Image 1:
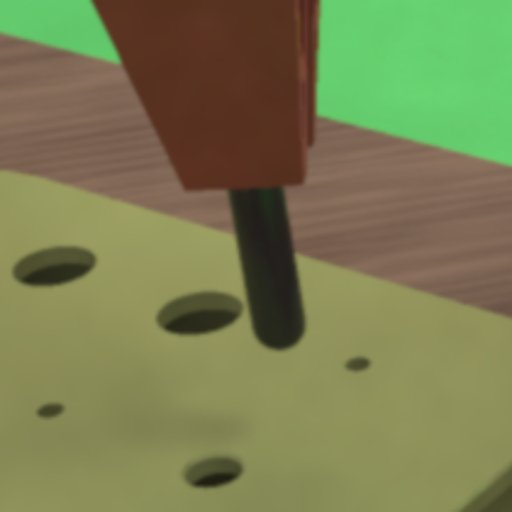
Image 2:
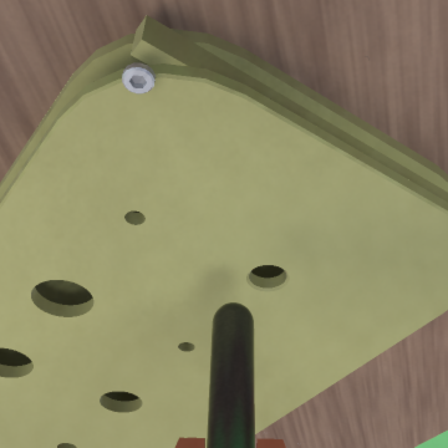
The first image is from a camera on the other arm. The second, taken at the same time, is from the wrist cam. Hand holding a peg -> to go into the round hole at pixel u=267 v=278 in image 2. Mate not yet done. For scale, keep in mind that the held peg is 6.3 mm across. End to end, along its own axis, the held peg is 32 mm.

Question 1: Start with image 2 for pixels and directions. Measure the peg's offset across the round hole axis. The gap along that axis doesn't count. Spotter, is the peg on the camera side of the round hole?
Yes
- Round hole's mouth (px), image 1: [213, 469]
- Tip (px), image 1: [282, 346]
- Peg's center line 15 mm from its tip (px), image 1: [263, 232]
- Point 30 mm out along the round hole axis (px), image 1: [167, 243]
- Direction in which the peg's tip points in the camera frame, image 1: [0.04, 0.82, 0.57]
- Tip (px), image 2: [233, 306]
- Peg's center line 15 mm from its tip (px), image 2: [231, 398]
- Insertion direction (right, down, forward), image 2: [0.01, -0.67, 0.75]
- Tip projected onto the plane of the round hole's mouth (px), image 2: [234, 242]
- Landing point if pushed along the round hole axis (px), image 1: [298, 437]
